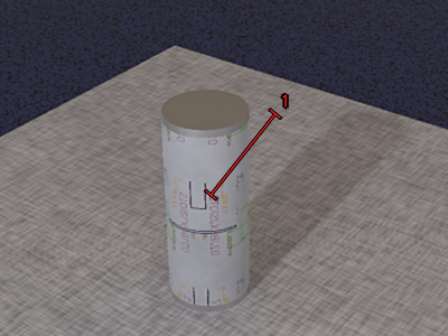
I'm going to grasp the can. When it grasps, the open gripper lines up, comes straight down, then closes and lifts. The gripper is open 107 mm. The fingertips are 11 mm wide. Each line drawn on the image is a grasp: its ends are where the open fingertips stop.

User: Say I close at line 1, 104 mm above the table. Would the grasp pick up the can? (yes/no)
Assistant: no
